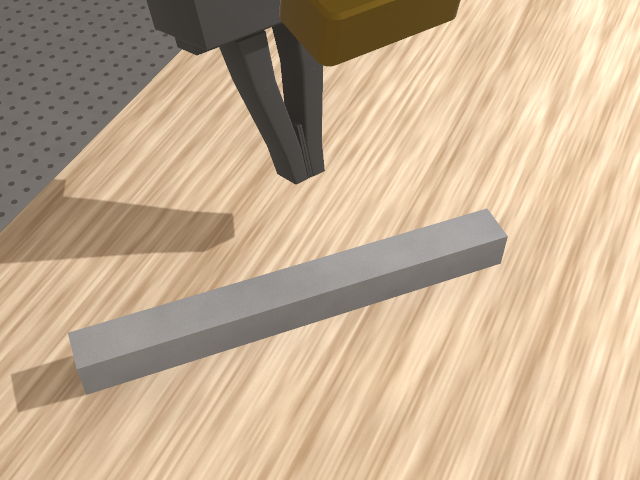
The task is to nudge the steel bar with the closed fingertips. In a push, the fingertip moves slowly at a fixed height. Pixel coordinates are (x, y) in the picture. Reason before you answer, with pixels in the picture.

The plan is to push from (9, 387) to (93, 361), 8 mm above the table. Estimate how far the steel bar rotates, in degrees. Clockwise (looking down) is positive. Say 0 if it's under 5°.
Center of mass: (299, 295)
The line of the push goes through the center of mass.
That leaves almost no lever to turn it.
Answer: 0
